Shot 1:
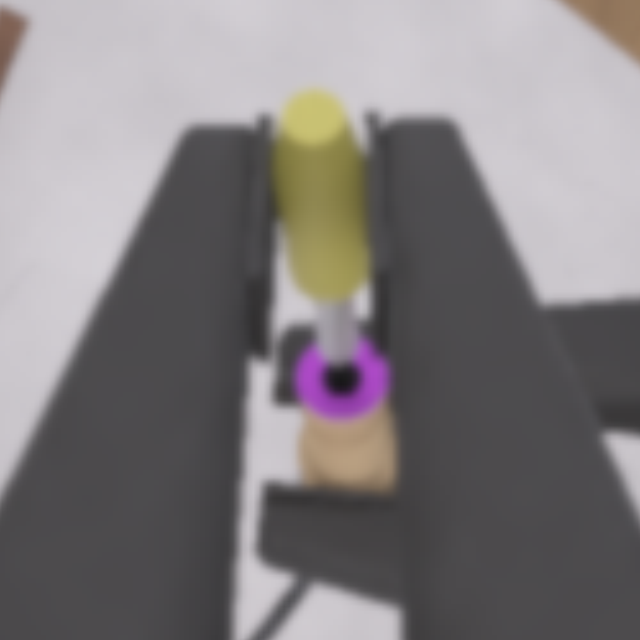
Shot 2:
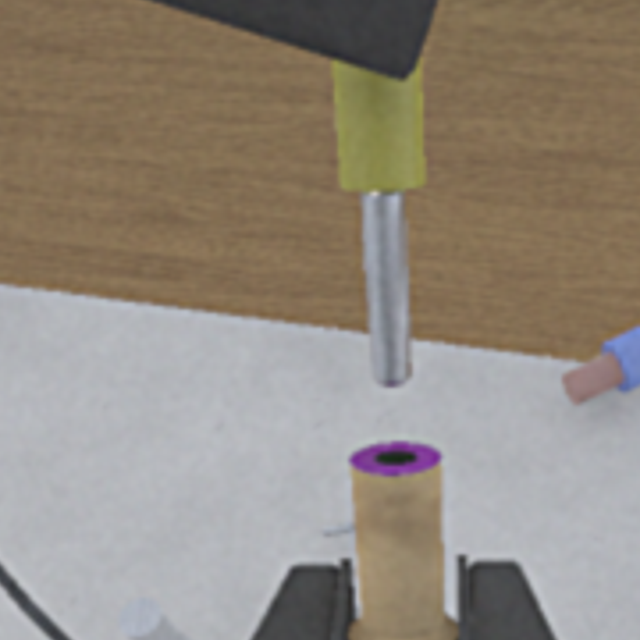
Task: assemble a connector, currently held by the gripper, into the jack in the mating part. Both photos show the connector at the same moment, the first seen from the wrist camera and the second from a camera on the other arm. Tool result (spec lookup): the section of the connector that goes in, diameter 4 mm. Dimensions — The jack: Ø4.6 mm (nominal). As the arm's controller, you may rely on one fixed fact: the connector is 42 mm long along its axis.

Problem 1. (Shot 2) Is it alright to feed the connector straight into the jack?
Yes. It's lined up and straight, so guide it straight in.
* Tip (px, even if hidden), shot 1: [338, 347]
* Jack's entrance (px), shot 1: [341, 378]
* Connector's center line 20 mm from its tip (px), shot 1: [328, 254]
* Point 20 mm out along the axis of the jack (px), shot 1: [333, 293]
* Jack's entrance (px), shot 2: [395, 458]
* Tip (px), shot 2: [392, 382]
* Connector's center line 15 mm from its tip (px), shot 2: [384, 220]
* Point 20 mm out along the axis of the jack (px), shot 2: [385, 253]
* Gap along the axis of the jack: 7.9 mm
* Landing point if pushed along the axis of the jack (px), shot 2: [395, 458]
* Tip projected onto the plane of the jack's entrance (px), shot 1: [341, 378]
